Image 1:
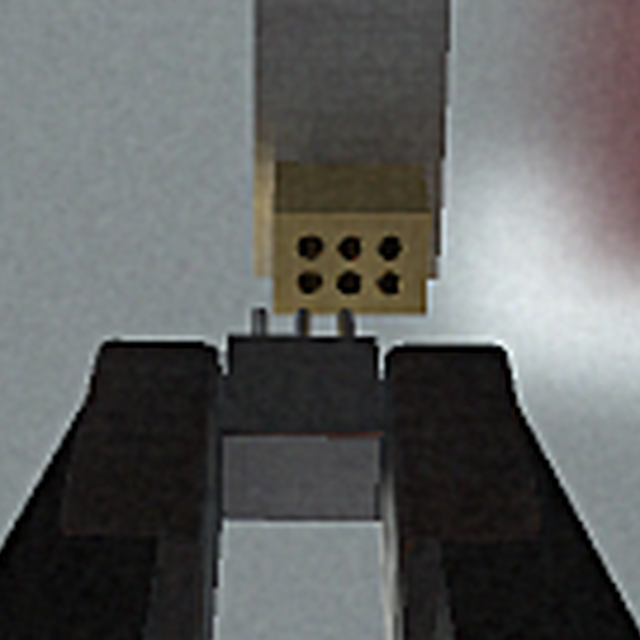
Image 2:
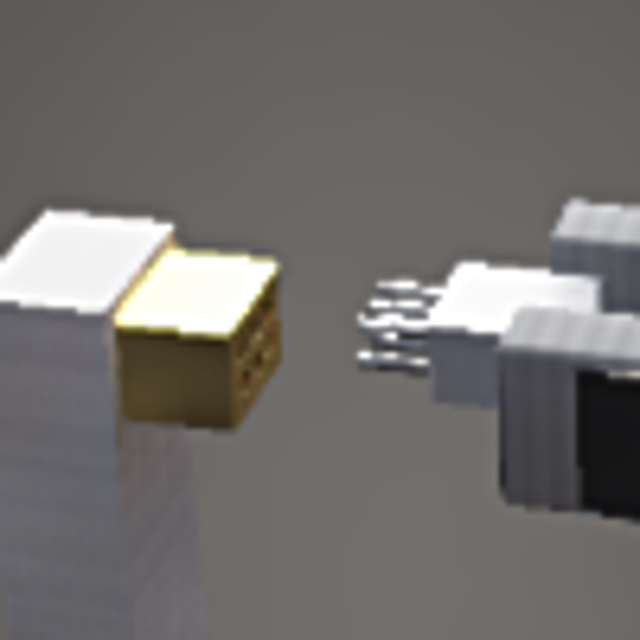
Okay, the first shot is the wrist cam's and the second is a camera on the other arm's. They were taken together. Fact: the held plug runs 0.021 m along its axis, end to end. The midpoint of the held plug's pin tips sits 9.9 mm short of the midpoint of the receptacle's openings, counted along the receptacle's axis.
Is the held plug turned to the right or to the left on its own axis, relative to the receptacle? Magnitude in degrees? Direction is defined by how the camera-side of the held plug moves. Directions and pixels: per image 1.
0°
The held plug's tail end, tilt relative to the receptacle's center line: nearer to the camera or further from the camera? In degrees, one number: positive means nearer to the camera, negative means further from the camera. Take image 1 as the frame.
0
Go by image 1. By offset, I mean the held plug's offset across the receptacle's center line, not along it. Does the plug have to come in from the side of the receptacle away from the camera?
Yes
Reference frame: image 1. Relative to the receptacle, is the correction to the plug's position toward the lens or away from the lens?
Toward the lens
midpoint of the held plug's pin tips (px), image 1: (302, 333)
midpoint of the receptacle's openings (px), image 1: (350, 265)
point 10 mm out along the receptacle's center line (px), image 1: (353, 321)
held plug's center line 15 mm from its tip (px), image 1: (301, 434)
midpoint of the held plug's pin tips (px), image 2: (371, 324)
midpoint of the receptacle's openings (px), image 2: (256, 346)
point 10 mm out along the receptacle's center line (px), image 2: (360, 358)
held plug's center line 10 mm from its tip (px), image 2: (477, 335)
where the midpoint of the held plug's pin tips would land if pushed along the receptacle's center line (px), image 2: (269, 313)
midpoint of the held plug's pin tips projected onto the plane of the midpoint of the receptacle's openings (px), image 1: (303, 277)
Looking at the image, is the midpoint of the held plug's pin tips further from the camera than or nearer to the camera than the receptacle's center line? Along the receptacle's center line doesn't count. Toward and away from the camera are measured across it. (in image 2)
further
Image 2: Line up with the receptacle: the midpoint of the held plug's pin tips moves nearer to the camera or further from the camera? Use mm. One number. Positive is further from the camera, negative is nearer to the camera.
-3
